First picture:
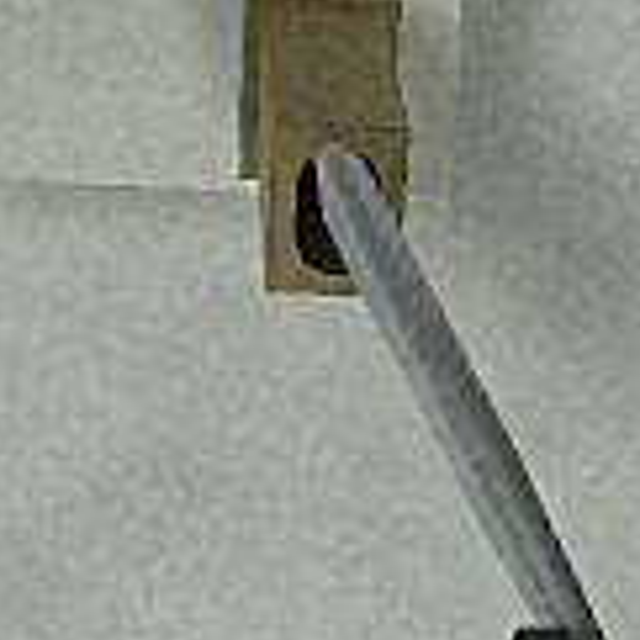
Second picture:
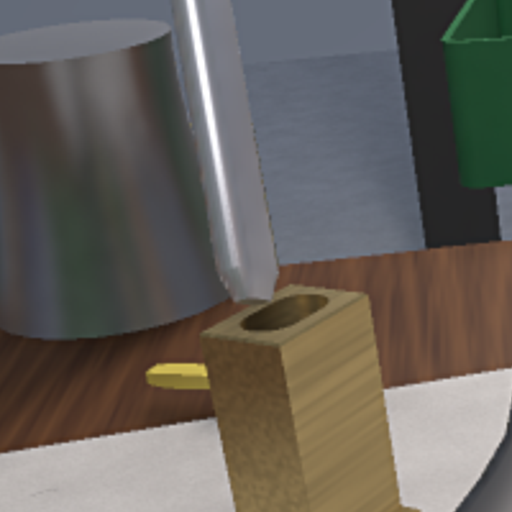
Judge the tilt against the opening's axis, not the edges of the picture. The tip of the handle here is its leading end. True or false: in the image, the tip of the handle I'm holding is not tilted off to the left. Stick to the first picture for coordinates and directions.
False

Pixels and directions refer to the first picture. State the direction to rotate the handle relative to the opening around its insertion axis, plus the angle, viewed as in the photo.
clockwise, 13°

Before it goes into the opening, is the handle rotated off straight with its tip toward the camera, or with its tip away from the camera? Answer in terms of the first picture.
It's rotated with its tip toward the camera.

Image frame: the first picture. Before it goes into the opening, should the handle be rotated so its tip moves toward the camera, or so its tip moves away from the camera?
It should be rotated so its tip moves away from the camera.

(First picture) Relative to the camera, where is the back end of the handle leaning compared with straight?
Away from the camera

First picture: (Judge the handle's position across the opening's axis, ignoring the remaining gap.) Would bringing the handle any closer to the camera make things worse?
Yes
